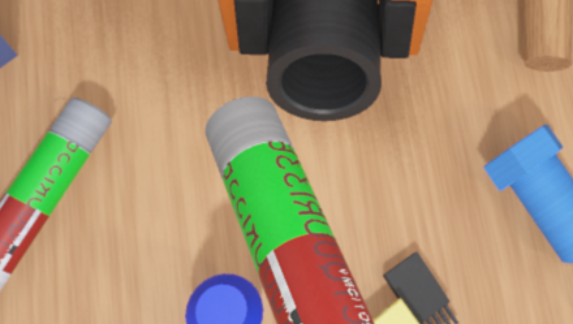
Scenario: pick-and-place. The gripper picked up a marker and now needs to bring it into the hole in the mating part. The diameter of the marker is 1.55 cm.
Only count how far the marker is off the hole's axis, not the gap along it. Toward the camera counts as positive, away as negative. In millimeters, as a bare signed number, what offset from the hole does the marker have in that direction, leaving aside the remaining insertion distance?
3.3
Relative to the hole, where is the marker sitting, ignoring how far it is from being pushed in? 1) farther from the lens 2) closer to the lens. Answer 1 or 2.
2
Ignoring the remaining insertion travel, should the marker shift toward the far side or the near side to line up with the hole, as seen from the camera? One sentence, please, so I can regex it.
It should shift toward the far side.
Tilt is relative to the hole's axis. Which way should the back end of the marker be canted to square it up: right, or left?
It should be canted left.
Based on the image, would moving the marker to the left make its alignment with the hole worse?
Yes
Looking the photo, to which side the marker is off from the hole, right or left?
Left
